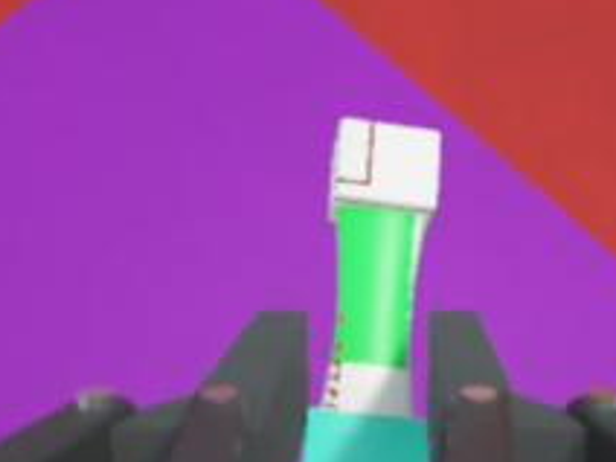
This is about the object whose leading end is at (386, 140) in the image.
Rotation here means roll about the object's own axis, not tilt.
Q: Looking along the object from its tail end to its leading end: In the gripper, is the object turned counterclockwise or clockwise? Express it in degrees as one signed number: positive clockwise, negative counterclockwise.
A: 11

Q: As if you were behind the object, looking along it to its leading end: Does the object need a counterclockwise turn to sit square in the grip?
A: yes

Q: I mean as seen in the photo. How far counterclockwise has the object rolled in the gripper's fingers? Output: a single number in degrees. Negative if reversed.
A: -11

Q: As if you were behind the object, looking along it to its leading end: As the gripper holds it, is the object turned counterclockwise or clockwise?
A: clockwise
